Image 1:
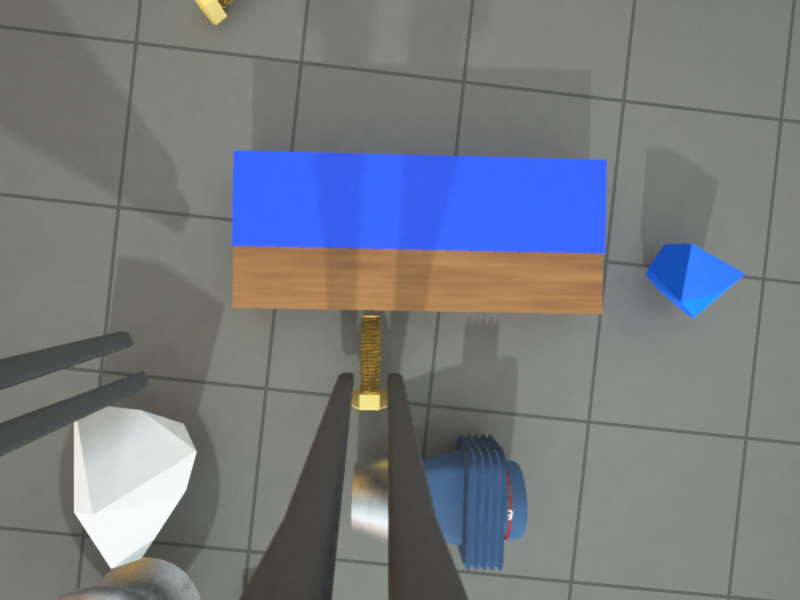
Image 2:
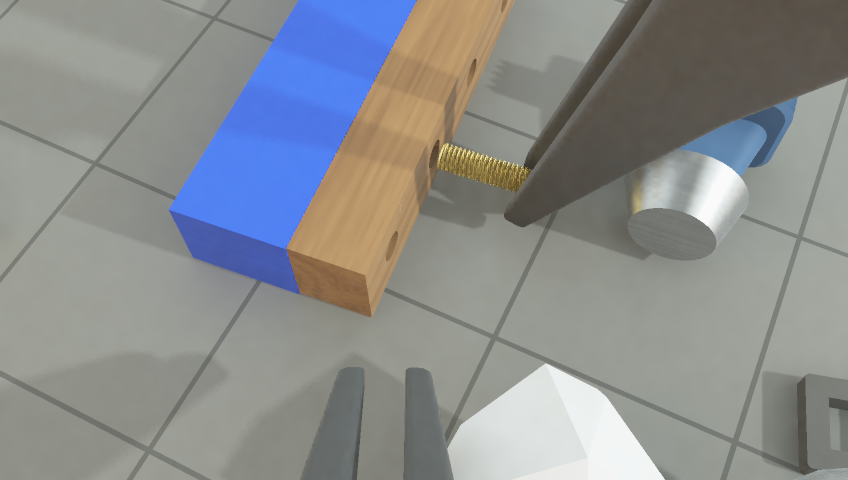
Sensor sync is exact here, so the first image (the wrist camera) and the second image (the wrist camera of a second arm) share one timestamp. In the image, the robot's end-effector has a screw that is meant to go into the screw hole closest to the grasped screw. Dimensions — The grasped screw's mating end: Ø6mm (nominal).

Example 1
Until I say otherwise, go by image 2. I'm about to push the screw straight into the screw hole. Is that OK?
Yes. It's lined up and straight, so guide it straight in.

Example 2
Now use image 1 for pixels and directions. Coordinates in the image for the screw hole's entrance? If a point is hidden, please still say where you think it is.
[371, 309]

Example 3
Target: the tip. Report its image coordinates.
[371, 315]

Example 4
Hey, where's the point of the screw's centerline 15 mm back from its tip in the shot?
[370, 368]

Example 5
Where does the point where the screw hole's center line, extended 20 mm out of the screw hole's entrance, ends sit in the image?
[370, 381]

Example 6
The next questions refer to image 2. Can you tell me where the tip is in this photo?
[441, 156]

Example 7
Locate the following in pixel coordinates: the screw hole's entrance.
[434, 154]

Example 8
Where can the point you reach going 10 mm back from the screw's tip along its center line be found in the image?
[486, 169]

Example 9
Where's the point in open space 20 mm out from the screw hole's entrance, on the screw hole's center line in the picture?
[525, 181]

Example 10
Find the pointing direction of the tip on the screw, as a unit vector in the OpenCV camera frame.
[-0.94, -0.30, 0.19]

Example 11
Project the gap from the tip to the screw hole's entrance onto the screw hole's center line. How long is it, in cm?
0.16 cm

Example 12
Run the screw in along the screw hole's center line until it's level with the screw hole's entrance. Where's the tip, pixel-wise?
[434, 154]

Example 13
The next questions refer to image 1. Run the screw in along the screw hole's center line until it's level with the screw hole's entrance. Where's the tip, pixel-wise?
[371, 309]
